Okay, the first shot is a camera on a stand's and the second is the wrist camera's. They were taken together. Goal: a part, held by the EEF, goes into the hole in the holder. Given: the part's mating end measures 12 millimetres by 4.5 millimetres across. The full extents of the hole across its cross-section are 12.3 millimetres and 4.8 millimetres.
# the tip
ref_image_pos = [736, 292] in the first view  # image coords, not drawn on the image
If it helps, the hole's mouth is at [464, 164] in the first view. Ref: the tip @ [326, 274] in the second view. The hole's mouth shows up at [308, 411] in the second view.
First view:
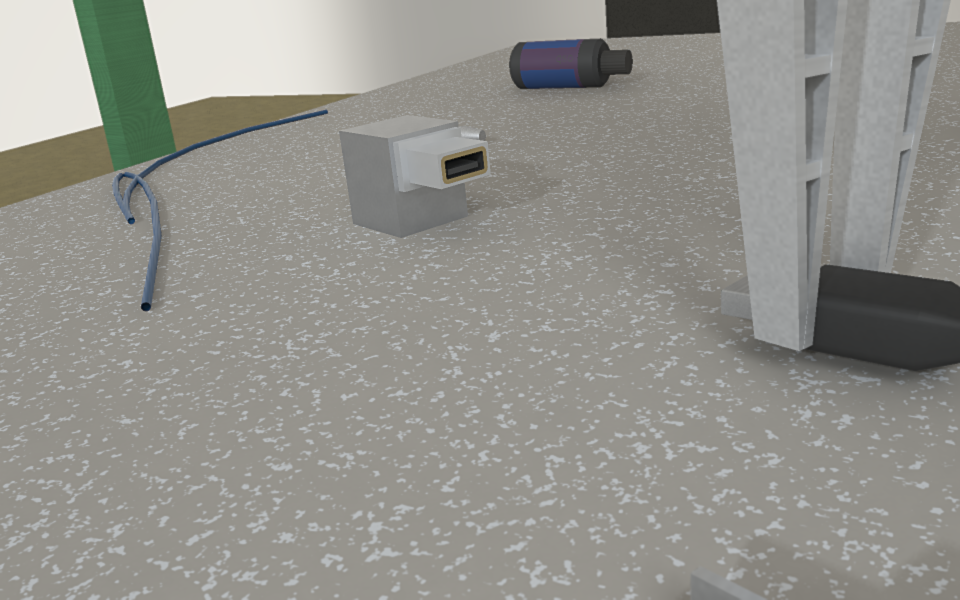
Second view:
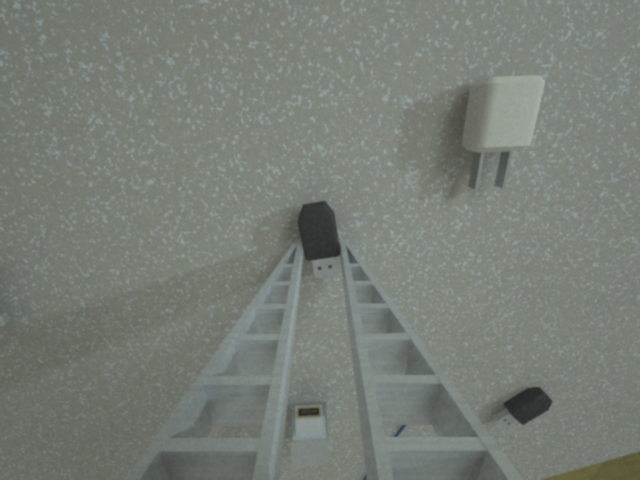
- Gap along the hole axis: 88 mm
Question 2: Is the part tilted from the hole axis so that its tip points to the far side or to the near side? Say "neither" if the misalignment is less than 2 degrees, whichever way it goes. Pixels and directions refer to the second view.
neither
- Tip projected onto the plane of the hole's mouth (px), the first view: [433, 216]
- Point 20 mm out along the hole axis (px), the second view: [308, 387]
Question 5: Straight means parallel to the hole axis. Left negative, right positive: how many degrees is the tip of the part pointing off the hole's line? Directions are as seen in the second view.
9°
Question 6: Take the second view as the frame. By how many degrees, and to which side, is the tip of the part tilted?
9° to the right
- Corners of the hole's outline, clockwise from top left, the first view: [444, 160], [482, 150], [484, 168], [446, 179]
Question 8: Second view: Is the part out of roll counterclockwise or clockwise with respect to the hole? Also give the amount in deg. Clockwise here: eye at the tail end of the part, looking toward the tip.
3 degrees clockwise
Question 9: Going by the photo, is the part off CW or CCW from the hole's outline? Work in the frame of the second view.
It's off 3° CW.
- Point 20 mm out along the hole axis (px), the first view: [519, 174]
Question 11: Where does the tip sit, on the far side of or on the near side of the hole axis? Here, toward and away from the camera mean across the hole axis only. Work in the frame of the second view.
Far side
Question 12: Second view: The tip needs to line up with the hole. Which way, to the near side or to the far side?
Near side
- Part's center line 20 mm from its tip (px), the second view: [320, 240]
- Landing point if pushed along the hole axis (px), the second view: [326, 395]
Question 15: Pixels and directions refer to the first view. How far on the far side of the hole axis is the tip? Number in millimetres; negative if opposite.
-6
